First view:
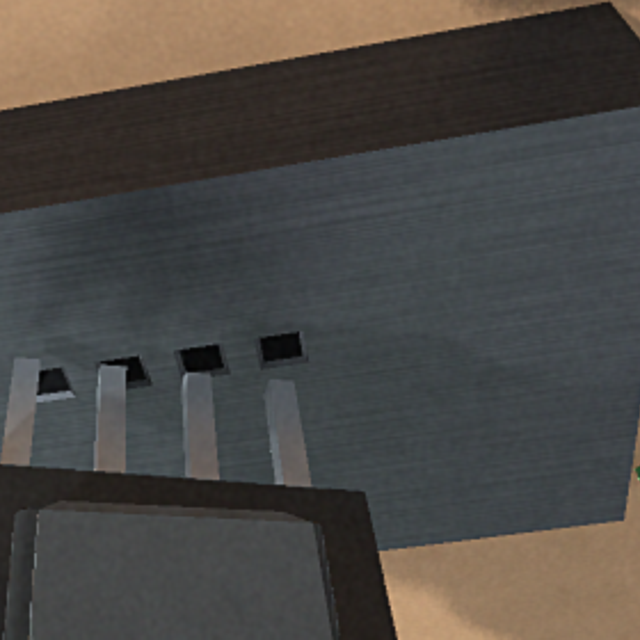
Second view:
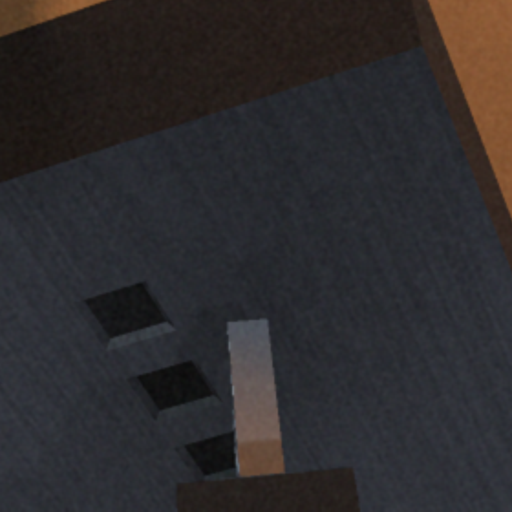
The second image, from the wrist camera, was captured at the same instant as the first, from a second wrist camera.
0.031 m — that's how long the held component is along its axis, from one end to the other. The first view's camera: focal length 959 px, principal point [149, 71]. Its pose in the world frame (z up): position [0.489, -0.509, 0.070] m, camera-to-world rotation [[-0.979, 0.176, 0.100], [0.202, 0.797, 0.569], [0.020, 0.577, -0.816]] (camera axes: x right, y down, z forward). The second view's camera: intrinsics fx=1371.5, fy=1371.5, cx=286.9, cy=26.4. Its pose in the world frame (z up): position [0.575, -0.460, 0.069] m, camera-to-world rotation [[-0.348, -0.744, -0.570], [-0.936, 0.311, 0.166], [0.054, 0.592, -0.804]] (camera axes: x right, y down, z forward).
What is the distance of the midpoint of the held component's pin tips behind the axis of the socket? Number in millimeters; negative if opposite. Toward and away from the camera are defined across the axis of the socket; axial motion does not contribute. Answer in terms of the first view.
-3.9
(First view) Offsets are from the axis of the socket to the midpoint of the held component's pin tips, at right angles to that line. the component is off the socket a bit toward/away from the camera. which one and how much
toward, 3.9 mm
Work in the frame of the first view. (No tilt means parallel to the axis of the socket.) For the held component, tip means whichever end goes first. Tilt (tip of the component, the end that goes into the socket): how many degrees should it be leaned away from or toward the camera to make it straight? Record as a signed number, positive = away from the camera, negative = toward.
-3°
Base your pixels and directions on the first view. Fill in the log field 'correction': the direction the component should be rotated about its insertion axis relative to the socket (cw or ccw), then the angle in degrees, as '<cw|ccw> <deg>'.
ccw 20
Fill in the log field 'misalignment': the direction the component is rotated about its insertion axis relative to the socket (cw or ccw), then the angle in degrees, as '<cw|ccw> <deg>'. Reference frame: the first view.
cw 20
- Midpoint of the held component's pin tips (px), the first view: [154, 377]
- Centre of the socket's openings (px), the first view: [162, 368]
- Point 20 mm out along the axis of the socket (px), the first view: [170, 568]
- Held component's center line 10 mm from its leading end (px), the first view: [155, 472]
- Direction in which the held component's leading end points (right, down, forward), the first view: [-0.01, -0.54, 0.84]
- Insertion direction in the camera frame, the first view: [-0.02, -0.58, 0.82]
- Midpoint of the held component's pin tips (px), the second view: [253, 459]
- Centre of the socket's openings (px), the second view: [198, 426]
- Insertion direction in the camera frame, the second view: [-0.05, -0.59, 0.80]
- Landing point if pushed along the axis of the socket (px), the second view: [251, 409]
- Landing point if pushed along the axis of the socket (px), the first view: [153, 343]
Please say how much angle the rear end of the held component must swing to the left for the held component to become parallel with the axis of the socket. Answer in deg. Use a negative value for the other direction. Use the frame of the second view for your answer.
+3
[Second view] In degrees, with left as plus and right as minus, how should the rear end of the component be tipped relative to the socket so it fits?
+3°
